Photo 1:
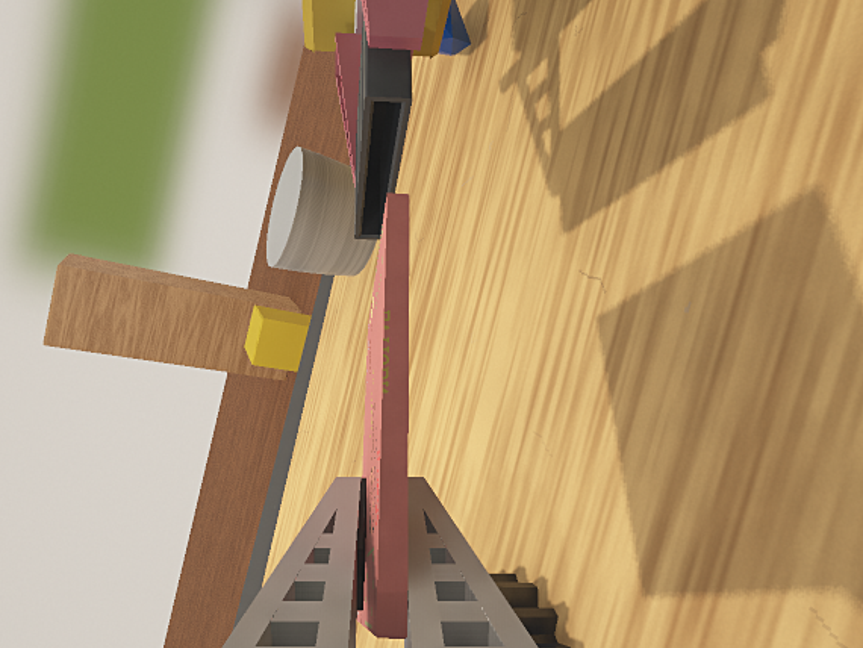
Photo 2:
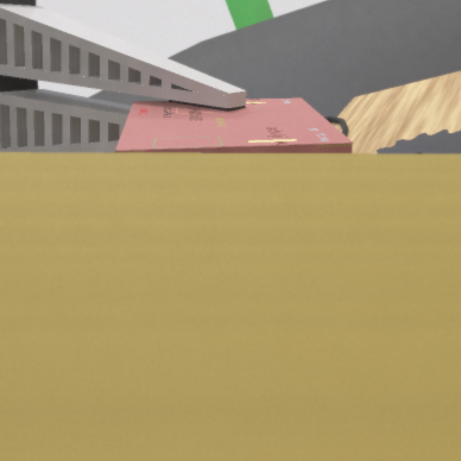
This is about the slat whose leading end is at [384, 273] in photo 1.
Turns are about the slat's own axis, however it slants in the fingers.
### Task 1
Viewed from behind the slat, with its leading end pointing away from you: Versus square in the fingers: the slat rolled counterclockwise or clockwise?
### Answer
Clockwise
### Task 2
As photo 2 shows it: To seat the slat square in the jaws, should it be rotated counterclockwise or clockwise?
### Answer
Clockwise
